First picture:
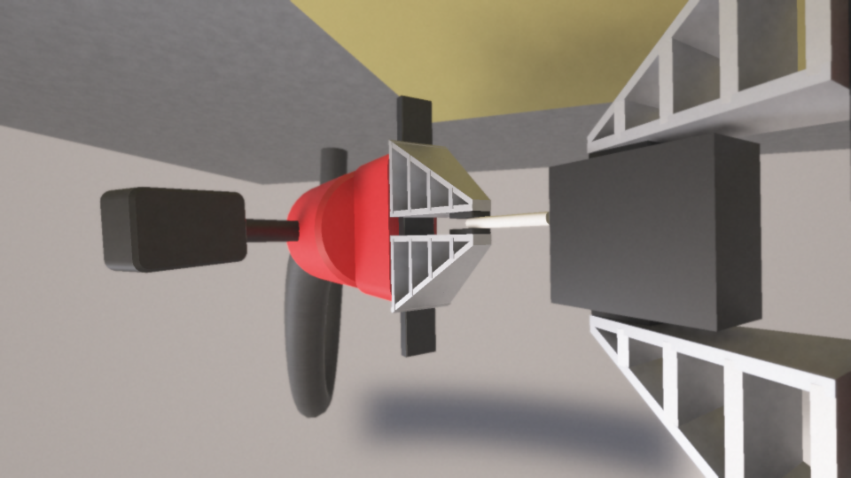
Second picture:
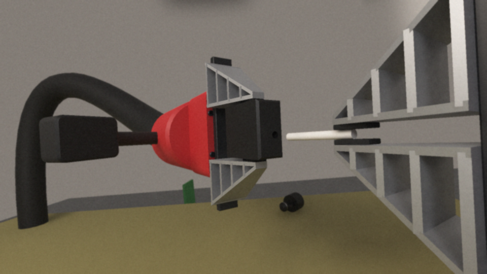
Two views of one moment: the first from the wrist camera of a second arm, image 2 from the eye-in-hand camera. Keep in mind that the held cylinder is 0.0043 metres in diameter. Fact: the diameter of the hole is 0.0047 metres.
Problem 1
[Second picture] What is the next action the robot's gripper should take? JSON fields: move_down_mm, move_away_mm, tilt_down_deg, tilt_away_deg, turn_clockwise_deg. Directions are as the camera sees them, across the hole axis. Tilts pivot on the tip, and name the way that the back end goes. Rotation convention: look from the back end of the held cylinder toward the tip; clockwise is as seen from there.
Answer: {"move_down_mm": -1.6, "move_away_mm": -1.2, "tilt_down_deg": 0, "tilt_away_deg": 1, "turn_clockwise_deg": 0}
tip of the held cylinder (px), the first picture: (550, 218)
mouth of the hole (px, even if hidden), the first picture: (576, 221)
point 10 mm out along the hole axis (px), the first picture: (549, 223)
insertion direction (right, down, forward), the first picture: [0.51, 0.00, -0.86]
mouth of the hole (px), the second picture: (275, 134)
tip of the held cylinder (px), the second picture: (289, 136)
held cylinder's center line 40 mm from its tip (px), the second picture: (352, 134)
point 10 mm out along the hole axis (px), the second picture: (286, 134)
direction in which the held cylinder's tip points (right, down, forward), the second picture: [-0.52, 0.03, 0.86]
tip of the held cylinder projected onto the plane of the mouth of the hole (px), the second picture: (276, 137)
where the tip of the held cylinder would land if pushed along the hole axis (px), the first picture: (579, 216)

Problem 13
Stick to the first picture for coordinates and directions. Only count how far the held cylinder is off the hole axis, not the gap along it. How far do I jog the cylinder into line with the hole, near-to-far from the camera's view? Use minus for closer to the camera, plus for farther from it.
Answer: -1.3 mm

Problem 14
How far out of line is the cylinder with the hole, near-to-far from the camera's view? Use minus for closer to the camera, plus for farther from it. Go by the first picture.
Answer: +1.3 mm
